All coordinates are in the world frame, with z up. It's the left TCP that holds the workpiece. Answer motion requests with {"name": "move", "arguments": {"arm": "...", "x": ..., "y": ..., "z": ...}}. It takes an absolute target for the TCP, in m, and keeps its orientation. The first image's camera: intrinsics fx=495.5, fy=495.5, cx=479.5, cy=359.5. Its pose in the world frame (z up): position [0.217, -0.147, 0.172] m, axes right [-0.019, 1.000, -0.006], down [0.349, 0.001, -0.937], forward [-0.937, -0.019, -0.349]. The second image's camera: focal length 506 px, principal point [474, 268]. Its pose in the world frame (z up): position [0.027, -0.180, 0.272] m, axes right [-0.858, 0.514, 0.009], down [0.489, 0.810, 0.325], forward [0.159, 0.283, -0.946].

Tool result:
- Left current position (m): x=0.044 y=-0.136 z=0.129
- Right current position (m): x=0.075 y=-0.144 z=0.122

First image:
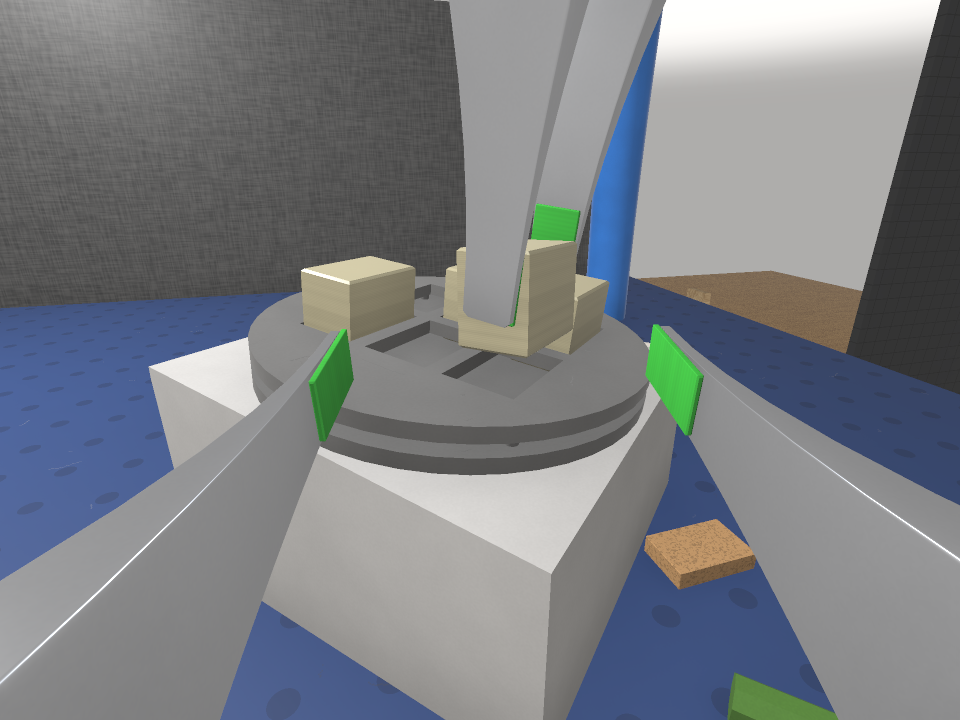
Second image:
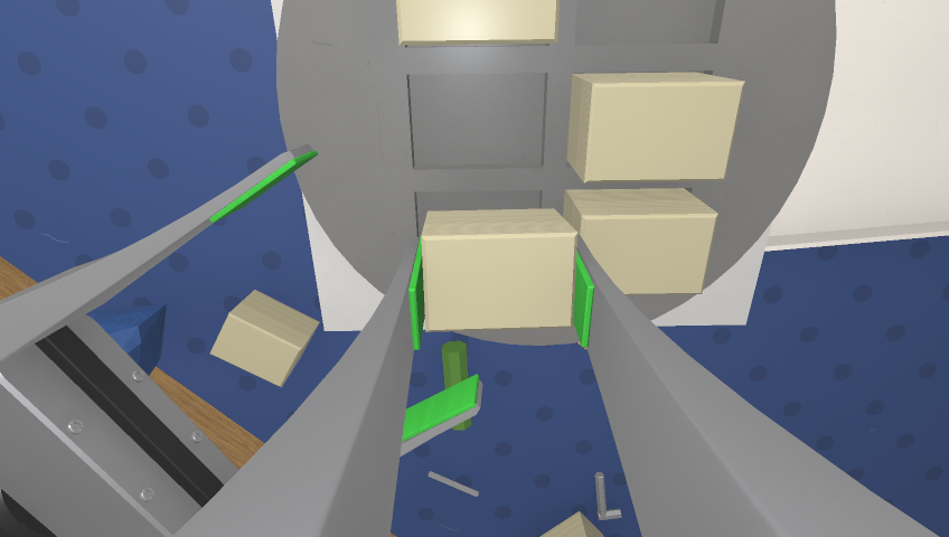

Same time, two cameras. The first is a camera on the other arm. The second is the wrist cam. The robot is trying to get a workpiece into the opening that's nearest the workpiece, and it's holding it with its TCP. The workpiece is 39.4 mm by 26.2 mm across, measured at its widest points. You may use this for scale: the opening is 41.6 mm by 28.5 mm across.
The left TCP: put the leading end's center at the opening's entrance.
{"name": "move", "arguments": {"arm": "left", "x": 0.046, "y": -0.141, "z": 0.119}}

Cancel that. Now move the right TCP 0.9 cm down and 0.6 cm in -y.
{"name": "move", "arguments": {"arm": "right", "x": 0.075, "y": -0.150, "z": 0.113}}
